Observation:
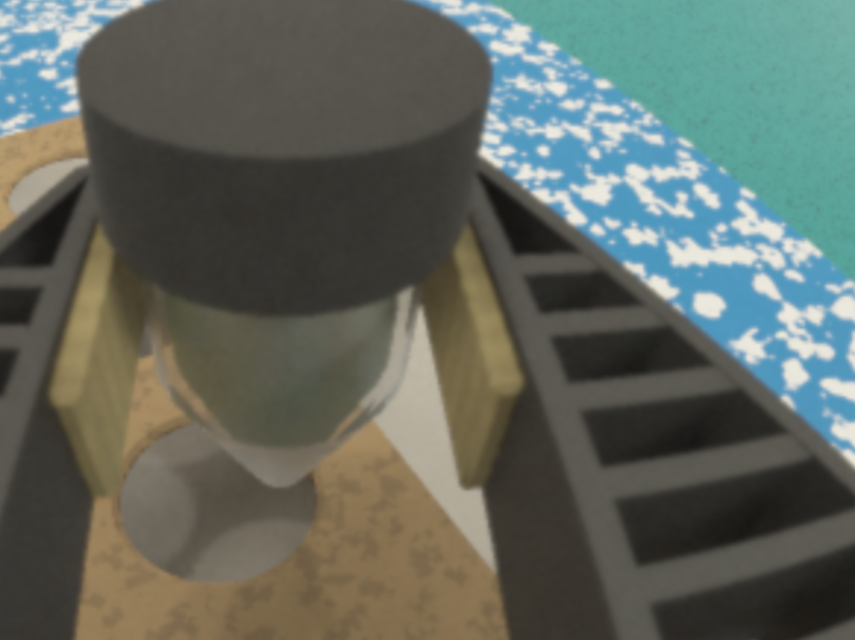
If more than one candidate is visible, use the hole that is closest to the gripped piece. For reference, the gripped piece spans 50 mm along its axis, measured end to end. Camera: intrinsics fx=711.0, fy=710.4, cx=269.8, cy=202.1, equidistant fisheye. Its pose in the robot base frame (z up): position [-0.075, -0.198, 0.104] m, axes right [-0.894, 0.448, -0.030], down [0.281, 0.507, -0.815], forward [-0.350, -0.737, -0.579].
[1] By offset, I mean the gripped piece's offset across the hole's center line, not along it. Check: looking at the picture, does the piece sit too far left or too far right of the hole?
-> Too far right
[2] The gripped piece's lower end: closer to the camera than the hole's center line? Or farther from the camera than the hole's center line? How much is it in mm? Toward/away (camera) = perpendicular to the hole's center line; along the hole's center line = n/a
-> Closer, 1 mm
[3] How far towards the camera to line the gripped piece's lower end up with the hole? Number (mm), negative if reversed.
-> -1
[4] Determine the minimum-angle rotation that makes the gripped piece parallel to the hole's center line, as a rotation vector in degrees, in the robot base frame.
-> [2, 1, 0]
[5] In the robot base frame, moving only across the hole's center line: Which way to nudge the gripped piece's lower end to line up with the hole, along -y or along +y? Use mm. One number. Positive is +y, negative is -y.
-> -4
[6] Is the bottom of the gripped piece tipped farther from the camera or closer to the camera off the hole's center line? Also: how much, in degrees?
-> Farther, 1.1°
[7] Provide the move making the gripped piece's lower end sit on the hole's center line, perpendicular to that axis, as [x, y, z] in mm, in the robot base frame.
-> [6.7, -4.0, 0.0]
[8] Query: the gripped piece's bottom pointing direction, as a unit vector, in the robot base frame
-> [0.02, -0.03, -1.00]
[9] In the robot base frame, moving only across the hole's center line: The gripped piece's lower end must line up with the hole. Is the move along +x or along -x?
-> +x
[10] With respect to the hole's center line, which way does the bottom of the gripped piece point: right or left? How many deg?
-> Left, 1.4°
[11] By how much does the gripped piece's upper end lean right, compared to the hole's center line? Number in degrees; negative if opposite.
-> 1.4
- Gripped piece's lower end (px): [279, 465]
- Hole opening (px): [216, 491]
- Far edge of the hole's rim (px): [211, 414]
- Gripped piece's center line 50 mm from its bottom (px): [284, 46]
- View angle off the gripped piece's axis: 32.5°
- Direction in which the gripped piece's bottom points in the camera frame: [0.00, 0.81, 0.59]
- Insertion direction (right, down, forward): [0.03, 0.81, 0.58]
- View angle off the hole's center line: 31.8°
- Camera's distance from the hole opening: 8.9 cm
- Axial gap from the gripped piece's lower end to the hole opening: 7 mm
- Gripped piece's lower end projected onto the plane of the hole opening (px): [280, 494]
